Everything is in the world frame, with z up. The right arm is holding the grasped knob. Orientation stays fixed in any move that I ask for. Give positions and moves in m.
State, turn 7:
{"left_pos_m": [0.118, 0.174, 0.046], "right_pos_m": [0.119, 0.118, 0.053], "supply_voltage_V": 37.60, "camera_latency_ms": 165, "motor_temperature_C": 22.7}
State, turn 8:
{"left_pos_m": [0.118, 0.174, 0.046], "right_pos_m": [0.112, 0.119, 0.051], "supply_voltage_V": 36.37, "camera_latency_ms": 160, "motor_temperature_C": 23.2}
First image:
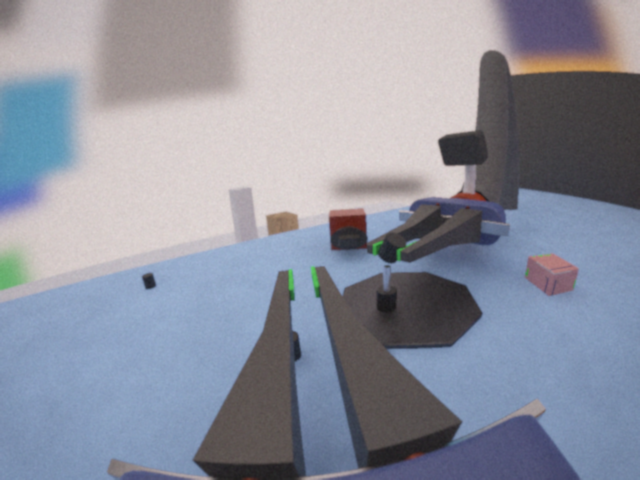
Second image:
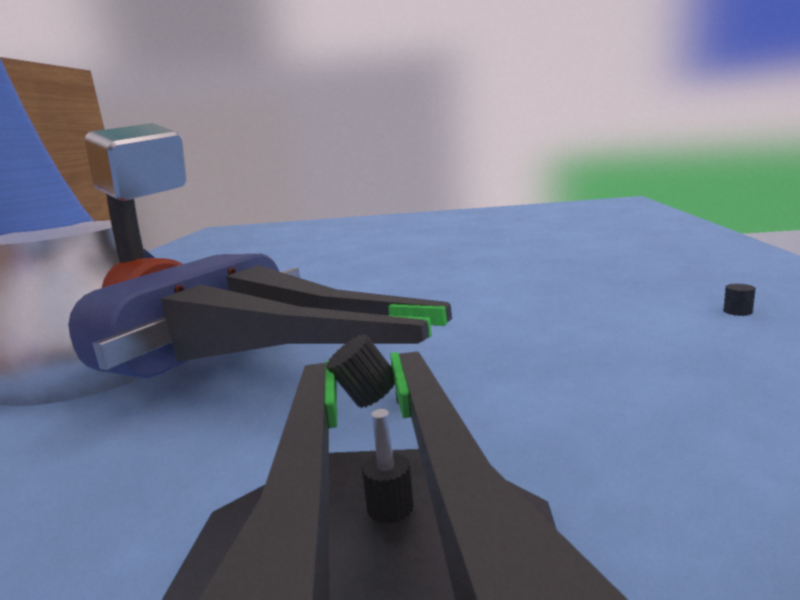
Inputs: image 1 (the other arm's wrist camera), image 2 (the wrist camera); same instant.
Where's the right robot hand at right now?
[0.112, 0.119, 0.051]
